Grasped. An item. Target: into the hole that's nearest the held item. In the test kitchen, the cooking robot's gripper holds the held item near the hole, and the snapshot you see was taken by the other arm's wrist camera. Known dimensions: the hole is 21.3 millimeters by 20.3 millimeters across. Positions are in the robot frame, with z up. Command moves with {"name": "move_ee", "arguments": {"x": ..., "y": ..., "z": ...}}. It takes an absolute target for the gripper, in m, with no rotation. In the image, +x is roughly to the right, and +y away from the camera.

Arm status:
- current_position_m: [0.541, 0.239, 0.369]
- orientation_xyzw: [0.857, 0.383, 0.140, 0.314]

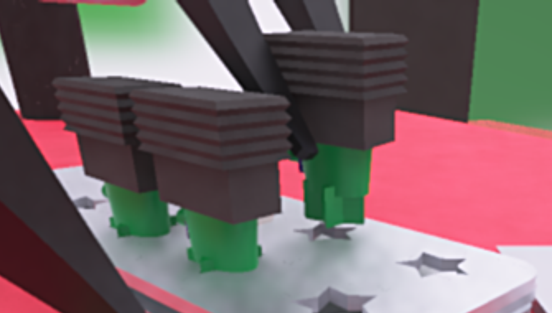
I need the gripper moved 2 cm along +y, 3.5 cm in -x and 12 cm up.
{"name": "move_ee", "arguments": {"x": 0.506, "y": 0.259, "z": 0.489}}

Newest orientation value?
[0.857, 0.383, 0.140, 0.314]
